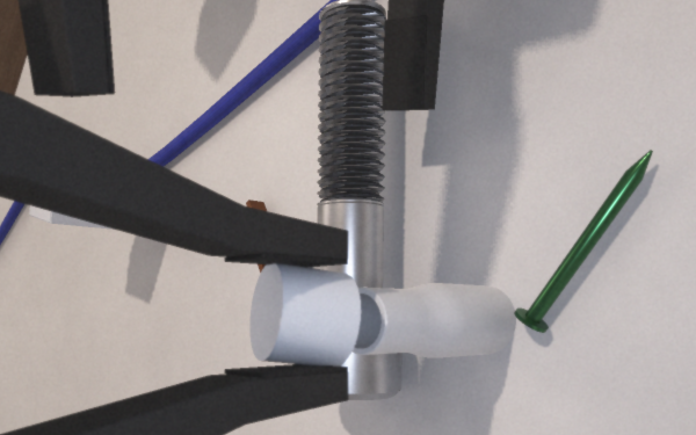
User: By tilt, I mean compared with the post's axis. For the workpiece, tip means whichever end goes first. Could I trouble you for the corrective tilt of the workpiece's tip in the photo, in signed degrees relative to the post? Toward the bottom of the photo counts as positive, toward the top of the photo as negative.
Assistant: -6°
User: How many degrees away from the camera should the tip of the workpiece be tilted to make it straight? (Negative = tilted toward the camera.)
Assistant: 21°
